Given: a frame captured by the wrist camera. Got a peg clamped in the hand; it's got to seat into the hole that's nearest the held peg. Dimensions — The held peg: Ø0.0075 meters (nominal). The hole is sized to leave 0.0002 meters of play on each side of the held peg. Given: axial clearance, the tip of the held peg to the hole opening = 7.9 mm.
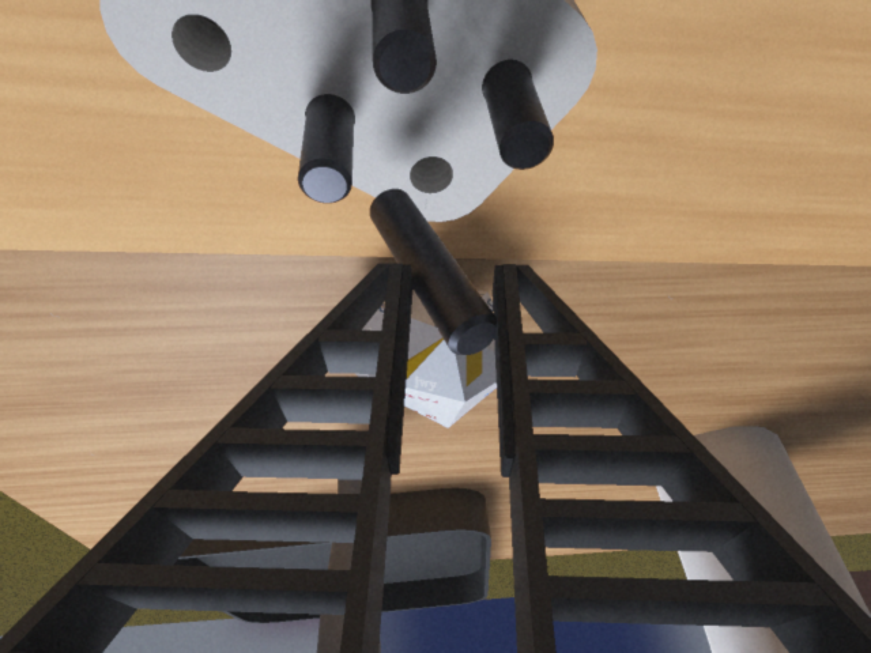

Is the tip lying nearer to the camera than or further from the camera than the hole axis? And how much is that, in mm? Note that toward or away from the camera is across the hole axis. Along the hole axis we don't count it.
nearer, 0.3 mm

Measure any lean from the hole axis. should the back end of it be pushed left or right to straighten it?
left

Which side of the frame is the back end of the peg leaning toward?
Right

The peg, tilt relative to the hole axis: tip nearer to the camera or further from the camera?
further

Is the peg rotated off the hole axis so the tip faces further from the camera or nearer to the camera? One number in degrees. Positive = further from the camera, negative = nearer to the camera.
+2.5
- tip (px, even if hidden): [388, 205]
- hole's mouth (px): [431, 175]
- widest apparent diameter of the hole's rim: 44 px
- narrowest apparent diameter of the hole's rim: 37 px
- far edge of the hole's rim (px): [432, 193]
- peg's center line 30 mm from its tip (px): [469, 328]
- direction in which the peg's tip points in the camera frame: [-0.41, -0.68, 0.60]
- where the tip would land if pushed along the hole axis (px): [387, 177]
